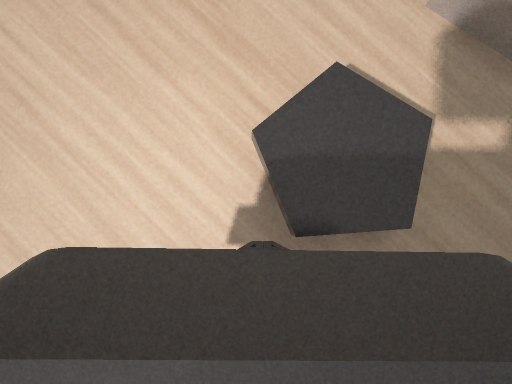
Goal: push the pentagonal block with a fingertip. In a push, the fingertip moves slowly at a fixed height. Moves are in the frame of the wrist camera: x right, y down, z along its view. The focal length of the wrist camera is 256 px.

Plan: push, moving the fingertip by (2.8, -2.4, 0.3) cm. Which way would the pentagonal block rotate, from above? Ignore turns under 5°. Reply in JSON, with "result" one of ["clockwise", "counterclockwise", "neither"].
{"result": "counterclockwise"}
